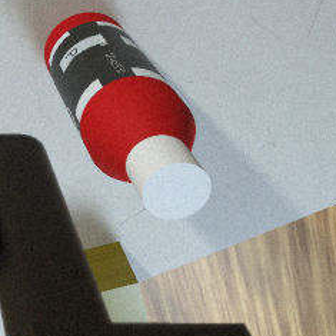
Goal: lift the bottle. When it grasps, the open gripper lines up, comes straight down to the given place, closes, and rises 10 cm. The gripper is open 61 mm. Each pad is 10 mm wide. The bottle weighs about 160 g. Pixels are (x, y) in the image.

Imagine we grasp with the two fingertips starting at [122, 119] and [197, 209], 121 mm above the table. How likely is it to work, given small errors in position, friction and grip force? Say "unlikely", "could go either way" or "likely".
likely
